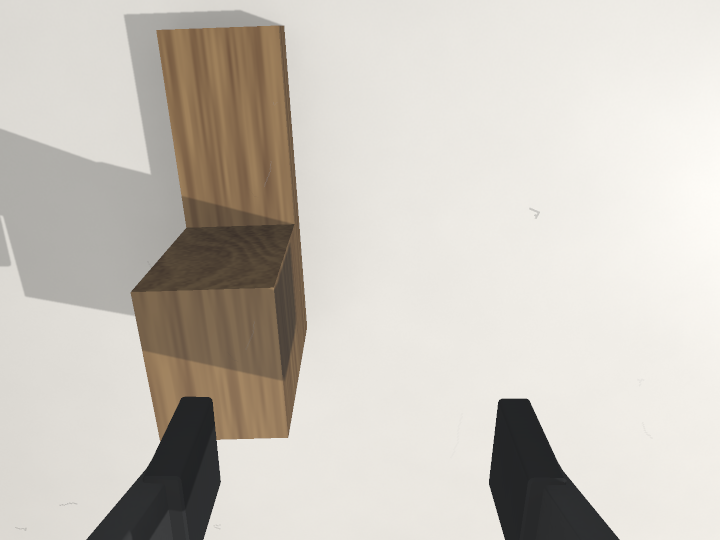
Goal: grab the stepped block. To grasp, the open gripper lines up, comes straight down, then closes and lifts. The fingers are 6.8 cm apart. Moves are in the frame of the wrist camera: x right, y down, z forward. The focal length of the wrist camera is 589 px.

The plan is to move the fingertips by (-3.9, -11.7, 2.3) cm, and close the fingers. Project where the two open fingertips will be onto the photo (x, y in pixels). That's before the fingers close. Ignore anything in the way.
(102, 10) and (340, 12)

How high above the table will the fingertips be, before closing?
2.9 cm

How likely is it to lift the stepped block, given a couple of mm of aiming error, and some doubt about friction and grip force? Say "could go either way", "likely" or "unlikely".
unlikely
